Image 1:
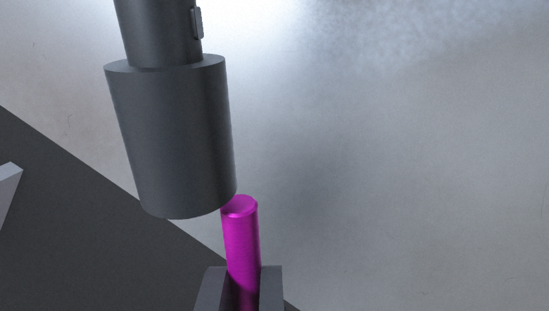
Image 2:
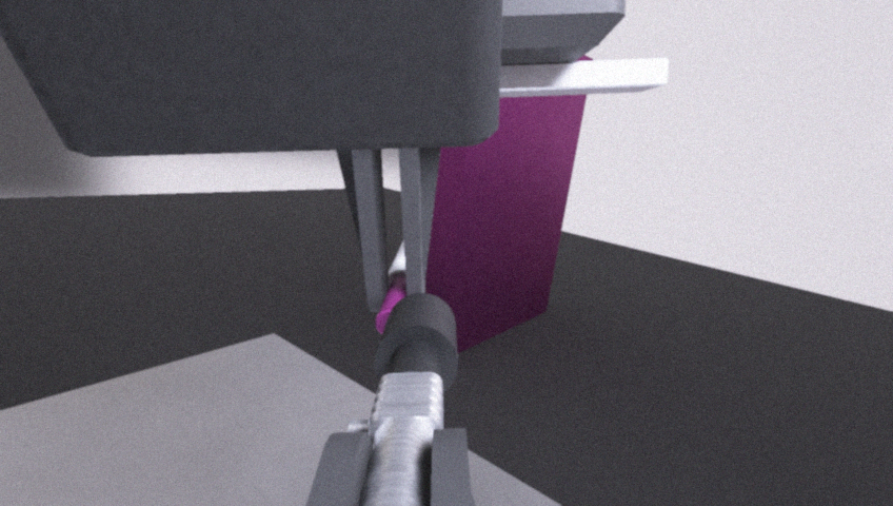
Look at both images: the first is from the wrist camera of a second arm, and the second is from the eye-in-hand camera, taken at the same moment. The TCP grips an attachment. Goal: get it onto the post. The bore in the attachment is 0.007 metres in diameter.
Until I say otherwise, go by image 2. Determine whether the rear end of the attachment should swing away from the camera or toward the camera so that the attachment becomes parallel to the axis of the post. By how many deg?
0°
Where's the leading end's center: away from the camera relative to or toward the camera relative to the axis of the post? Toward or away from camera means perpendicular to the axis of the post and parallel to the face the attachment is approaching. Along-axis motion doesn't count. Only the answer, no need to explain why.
toward
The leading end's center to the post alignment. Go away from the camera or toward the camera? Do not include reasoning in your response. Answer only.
away
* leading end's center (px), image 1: (190,191)
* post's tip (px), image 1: (238,203)
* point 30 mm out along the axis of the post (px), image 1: (219,4)
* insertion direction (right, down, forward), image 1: [0.03, 0.89, 0.46]
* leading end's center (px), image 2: (421,325)
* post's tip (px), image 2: (389,323)
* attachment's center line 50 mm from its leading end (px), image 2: (402,465)
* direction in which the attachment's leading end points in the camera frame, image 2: [0.00, -0.22, 0.98]
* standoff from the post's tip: 2.9 mm
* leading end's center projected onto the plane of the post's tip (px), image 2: (422,321)
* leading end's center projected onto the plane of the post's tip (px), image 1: (193,205)
